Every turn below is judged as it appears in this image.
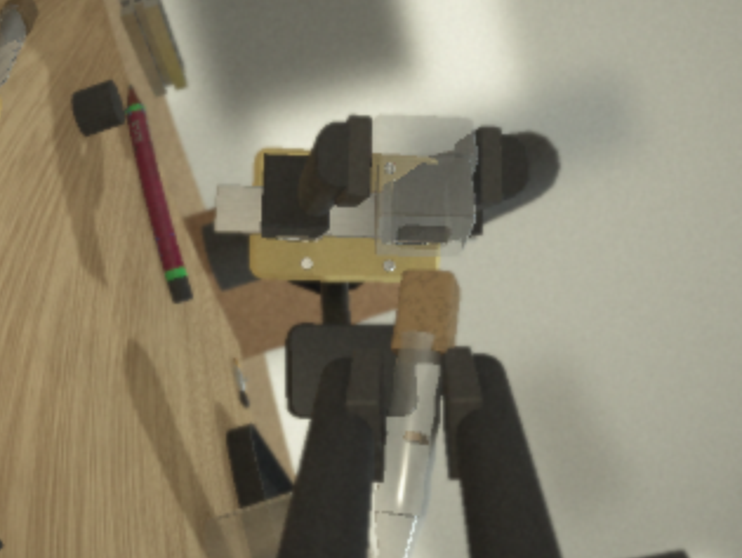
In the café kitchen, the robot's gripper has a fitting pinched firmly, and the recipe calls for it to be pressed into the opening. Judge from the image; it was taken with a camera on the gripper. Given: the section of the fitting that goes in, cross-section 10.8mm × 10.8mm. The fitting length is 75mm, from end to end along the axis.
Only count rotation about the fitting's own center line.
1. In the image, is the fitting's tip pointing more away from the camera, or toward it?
away
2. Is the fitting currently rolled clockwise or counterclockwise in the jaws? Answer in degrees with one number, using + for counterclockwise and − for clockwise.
13
